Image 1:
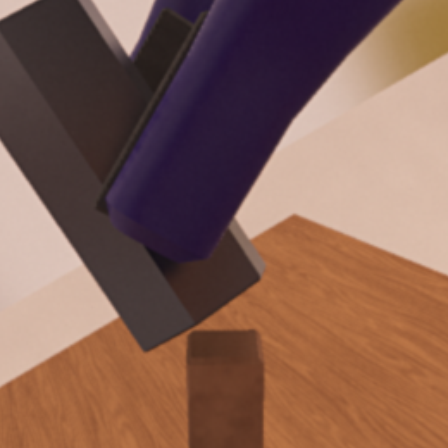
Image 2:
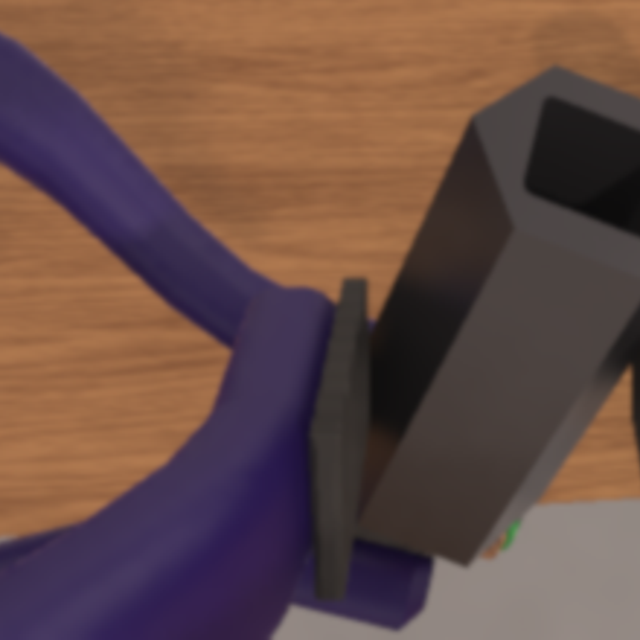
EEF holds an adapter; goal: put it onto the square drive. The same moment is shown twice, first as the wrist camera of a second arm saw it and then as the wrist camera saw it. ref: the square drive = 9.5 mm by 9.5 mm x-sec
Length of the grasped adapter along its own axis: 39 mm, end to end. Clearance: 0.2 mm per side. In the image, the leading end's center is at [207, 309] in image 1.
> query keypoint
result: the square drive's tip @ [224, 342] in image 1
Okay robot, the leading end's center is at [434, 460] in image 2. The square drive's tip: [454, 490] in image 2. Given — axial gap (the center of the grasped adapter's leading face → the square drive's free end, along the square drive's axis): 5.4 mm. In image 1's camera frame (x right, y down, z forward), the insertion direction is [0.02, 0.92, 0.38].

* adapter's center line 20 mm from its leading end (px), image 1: [114, 169]
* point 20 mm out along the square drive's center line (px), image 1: [222, 185]
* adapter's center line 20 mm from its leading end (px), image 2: [511, 324]
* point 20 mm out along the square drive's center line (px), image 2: [440, 490]
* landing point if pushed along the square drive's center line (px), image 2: [437, 462]
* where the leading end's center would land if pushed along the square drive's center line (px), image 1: [208, 349]
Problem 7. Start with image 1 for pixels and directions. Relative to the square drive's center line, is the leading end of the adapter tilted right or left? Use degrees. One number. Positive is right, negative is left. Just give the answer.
+32.6
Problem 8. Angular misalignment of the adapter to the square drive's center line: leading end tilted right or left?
right
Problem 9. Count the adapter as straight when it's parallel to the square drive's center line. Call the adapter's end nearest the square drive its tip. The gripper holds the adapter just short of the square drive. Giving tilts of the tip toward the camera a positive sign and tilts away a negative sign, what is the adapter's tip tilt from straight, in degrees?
+15.6°
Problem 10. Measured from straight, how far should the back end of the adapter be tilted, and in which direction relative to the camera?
15.6°, toward the camera
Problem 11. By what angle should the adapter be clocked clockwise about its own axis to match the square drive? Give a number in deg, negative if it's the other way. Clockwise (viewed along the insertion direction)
-3.6
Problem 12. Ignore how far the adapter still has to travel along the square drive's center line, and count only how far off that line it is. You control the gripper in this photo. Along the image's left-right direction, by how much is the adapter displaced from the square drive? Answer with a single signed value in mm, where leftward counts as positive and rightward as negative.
+2.0 mm
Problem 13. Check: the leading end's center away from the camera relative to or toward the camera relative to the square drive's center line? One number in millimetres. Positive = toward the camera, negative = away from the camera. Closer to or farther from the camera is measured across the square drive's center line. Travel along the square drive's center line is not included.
+2.0
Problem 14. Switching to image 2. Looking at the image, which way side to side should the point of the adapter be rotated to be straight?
Right
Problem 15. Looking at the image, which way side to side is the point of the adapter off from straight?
Left
